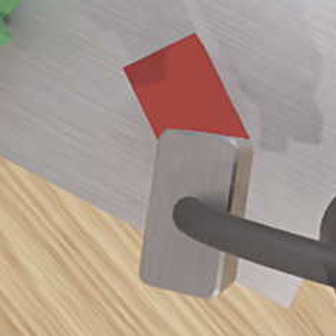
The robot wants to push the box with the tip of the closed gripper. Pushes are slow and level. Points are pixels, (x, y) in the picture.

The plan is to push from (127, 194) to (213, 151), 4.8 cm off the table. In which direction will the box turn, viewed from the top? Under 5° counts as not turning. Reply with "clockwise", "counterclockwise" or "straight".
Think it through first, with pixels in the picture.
In the picture, it goes mostly right.
The center of mass is at (190, 105). Projected to the push's height, it's at (186, 103).
The push's line passes below the center of mass.
Pushing right, below the center of mass, turns it counterclockwise.
Answer: counterclockwise
